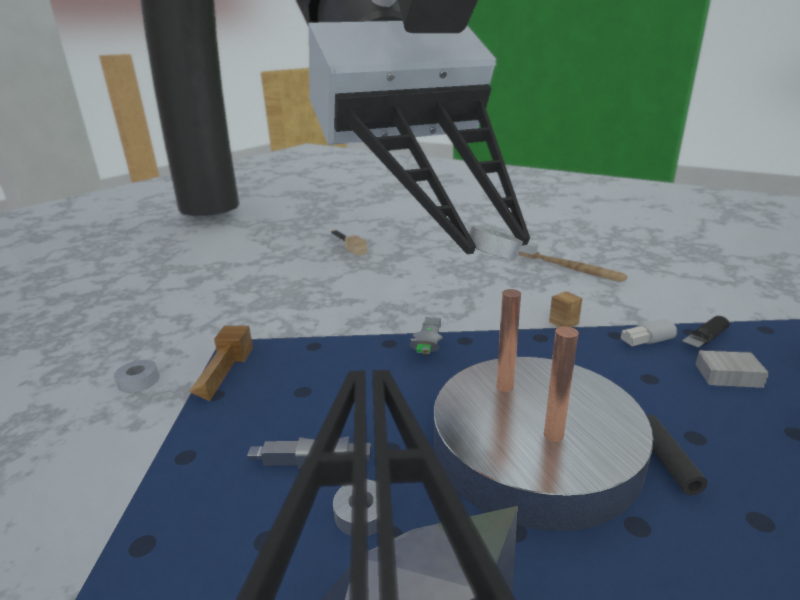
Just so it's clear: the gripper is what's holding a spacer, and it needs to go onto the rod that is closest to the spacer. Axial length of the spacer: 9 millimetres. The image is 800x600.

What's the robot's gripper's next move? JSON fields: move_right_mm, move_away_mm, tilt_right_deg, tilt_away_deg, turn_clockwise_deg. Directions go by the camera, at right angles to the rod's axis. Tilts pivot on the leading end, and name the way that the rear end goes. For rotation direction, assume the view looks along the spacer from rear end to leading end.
{"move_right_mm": 11.6, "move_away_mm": 3.2, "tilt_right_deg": -16, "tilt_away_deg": -13, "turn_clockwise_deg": 0}
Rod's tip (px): [511, 293]
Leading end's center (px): [491, 250]
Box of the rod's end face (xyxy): [502, 289, 521, 297]
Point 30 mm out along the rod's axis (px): [515, 238]
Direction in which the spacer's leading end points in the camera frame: [-0.28, 0.92, 0.27]
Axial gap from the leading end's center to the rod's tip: 24 mm
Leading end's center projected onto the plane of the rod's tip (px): [489, 294]
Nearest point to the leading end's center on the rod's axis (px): [514, 249]
